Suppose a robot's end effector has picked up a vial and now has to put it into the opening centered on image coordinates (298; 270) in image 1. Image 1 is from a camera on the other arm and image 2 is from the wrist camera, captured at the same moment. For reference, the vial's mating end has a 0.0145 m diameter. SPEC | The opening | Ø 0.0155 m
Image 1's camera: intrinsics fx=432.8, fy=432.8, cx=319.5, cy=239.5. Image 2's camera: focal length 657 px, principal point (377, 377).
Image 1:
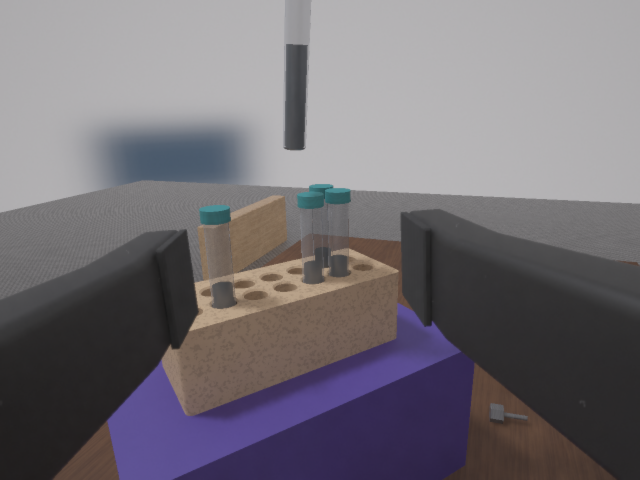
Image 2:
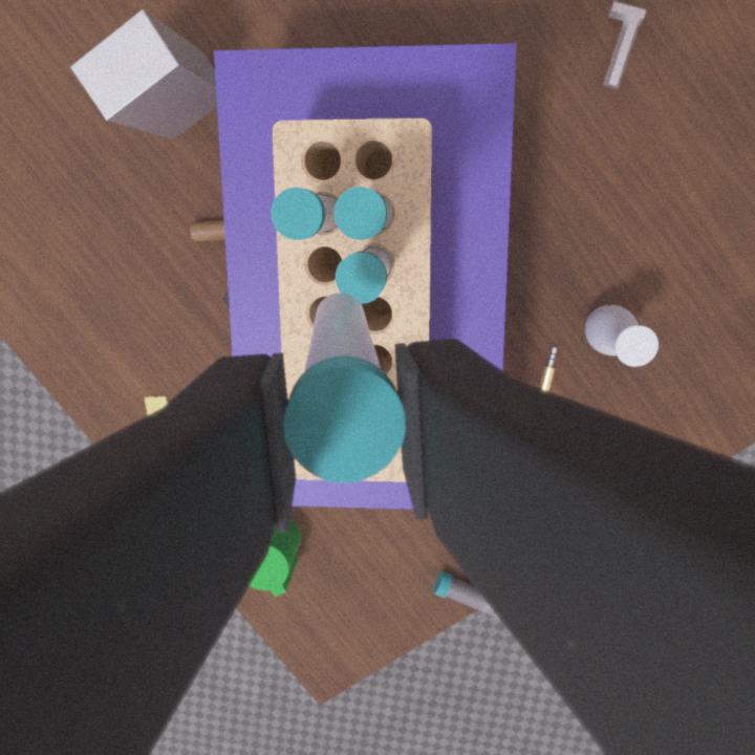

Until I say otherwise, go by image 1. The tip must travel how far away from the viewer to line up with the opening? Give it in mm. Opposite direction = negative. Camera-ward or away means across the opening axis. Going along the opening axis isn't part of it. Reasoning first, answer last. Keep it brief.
Tip at (294, 148), opening at (298, 270)
Gap along the axis ≈ 89.4 mm
Pushed straight in, it lands at (300, 280)
Its miss has a component of 10.5 px toward the viewer
Scale that way ≈ 0.53 px/mm
Offset = 10.5 / 0.53 = 19.8 mm
Answer: 19.8
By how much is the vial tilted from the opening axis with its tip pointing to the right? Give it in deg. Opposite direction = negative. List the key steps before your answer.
Tip at (294, 148)
50 mm back along its center line: (296, 62)
If it were straight, that would be at (290, 62)
The difference has a component of 5.9 px to the right
At about 1.71 px/mm, that's 5.9 / 1.71 = 3.5 mm
Its tail end leans asin(3.5 / 50) = 4° that way, so its tip points to the left
Answer: -4
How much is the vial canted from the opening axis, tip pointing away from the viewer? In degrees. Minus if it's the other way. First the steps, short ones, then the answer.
If it were straight, the vial would be seen about 85° from end-on
It's seen about 78° from end-on
Its tail end leans 85 - 78 = 7° toward the viewer, so its tip points away from the viewer
Answer: 7
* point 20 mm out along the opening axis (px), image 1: (297, 244)
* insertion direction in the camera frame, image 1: [0.03, 0.95, 0.30]
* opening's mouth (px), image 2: (324, 264)
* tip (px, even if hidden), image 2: (340, 316)
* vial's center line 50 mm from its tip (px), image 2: (341, 348)
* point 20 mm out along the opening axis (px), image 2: (317, 268)
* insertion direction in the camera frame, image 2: [0.07, -0.24, 0.97]
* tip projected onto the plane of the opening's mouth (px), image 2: (366, 284)
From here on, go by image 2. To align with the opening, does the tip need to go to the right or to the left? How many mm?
left, 18.1 mm
